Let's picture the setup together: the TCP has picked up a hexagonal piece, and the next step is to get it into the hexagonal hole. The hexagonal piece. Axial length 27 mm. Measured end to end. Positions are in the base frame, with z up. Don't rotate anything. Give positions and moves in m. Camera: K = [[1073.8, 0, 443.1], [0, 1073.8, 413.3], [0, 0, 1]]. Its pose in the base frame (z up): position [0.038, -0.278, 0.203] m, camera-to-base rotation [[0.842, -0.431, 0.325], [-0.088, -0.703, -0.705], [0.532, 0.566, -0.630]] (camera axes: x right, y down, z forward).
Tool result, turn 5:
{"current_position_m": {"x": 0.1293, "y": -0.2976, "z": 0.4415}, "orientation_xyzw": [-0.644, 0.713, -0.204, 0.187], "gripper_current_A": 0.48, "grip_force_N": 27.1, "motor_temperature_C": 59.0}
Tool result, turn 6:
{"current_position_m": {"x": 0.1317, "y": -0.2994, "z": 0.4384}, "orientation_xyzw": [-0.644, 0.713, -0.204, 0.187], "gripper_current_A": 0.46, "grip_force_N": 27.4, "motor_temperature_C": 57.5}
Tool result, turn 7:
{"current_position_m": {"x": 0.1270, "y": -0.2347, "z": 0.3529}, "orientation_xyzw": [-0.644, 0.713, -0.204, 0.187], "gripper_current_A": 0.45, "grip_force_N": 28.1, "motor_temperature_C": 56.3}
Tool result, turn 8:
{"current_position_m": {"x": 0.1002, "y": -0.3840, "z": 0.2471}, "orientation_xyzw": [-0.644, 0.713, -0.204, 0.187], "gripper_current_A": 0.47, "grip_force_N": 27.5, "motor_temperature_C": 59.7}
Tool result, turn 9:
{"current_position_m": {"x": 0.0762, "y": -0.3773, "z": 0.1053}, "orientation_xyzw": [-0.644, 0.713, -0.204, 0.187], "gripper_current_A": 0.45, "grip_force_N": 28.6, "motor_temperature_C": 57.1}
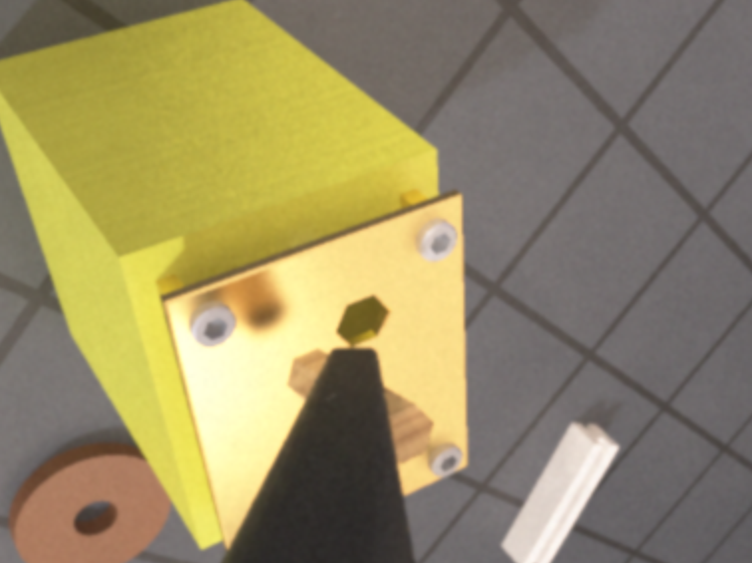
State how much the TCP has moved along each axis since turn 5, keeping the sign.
{"x": -0.0531, "y": -0.0797, "z": -0.3362}
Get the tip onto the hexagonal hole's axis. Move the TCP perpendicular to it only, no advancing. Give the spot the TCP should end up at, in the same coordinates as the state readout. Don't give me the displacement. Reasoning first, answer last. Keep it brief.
Now at {"x": 0.0762, "y": -0.3773, "z": 0.1053}
Move by {"x": 0.0129, "y": -0.0019, "z": 0.0000}
x: 0.0762 + 0.0129 = 0.0891
y: -0.3773 - 0.0019 = -0.3792
z: 0.1053 + 0.0000 = 0.1053
Answer: {"x": 0.0891, "y": -0.3792, "z": 0.1053}
